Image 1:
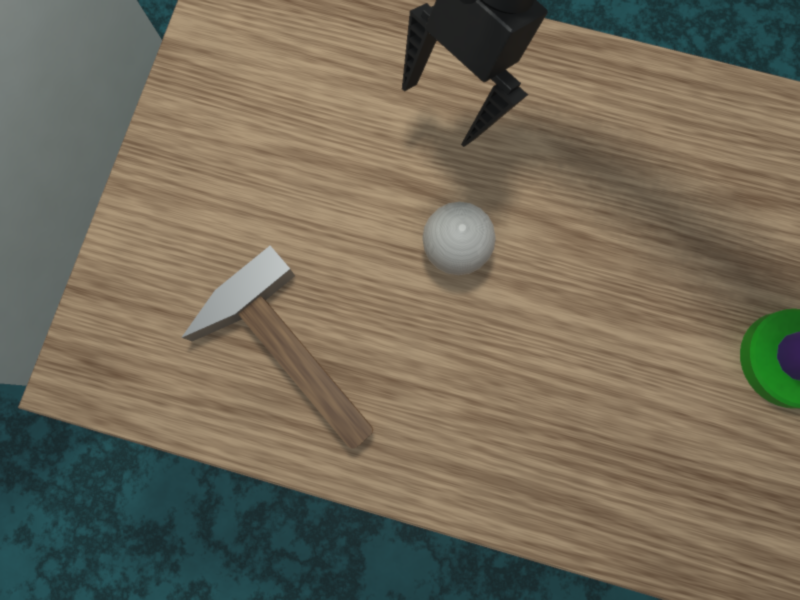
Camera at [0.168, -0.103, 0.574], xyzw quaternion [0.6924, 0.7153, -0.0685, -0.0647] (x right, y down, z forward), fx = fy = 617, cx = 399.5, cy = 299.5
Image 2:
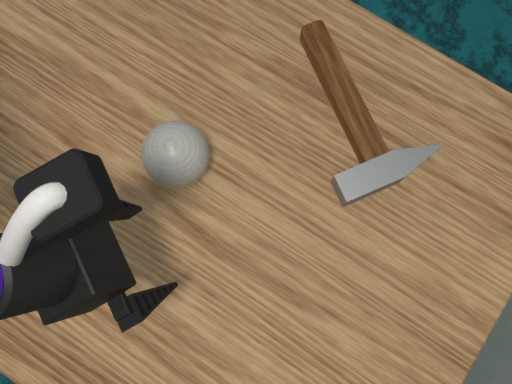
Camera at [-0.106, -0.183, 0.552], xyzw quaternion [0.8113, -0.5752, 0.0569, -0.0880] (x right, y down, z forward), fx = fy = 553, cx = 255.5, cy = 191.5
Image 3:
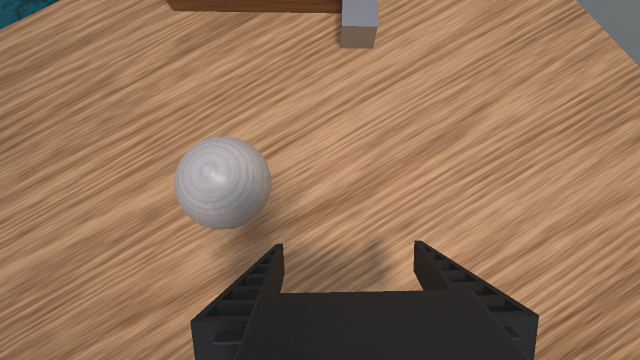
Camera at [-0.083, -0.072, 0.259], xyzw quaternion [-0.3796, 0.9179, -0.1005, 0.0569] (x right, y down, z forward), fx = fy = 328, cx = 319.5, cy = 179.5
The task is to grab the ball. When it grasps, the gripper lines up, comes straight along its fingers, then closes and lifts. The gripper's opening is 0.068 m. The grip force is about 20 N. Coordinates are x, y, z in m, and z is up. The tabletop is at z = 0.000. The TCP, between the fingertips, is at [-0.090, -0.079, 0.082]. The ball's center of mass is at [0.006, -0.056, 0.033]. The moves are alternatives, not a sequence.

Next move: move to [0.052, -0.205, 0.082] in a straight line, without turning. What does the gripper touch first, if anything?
Nothing

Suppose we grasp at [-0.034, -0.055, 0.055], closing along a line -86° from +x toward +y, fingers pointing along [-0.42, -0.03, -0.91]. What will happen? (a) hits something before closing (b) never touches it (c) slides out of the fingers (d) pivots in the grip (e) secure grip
b
